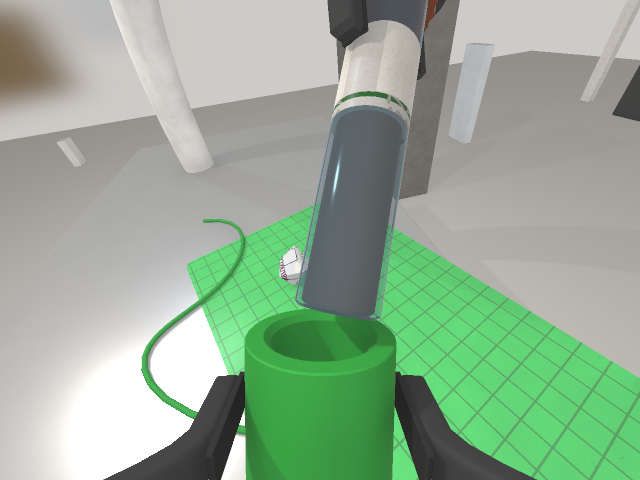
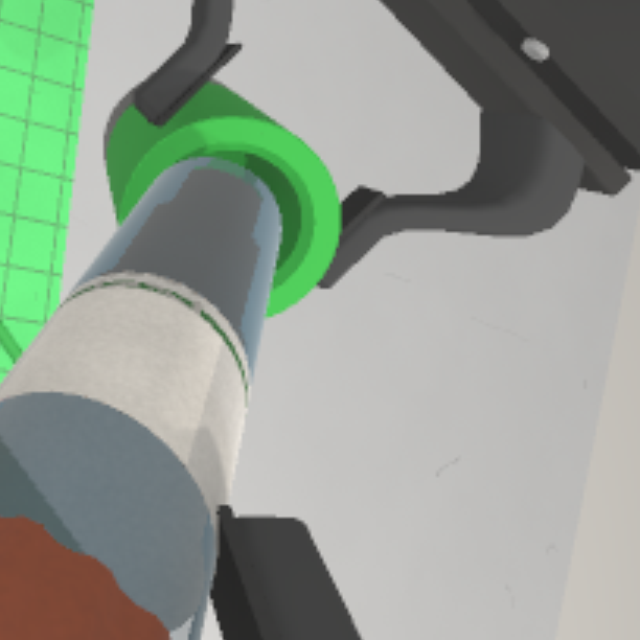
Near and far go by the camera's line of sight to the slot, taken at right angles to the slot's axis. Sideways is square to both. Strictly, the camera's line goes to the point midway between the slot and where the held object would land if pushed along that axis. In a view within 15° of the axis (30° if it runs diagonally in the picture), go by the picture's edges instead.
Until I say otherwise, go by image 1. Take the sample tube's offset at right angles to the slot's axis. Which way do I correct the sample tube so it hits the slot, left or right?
left
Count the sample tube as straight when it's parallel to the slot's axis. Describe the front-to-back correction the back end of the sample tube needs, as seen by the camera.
Leaning toward the camera
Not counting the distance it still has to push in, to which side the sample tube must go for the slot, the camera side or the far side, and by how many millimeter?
To the camera side, 2.2 mm.
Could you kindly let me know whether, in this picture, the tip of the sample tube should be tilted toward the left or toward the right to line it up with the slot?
The tip should be tilted toward the right.
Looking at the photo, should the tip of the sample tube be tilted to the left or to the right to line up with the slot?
To the right.
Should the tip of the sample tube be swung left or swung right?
It should be swung right.
